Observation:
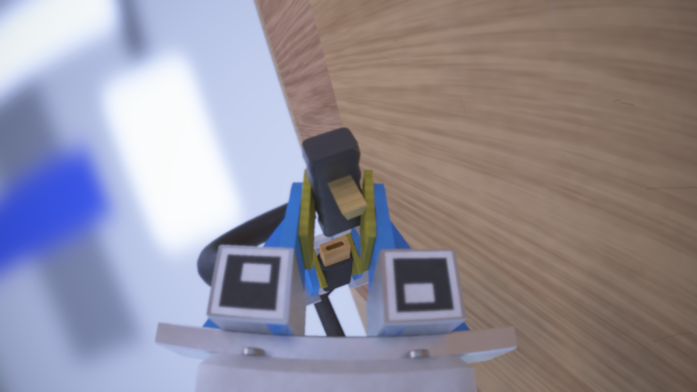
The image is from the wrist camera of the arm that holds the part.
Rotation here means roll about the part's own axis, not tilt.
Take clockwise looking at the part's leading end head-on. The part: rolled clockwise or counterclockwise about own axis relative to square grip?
Clockwise
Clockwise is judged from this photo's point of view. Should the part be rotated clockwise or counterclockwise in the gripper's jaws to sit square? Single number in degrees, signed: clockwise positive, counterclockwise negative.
22
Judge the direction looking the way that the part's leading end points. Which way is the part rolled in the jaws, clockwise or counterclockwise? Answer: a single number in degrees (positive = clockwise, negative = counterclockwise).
-22
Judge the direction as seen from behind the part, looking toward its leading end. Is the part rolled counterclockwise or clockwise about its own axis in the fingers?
Counterclockwise
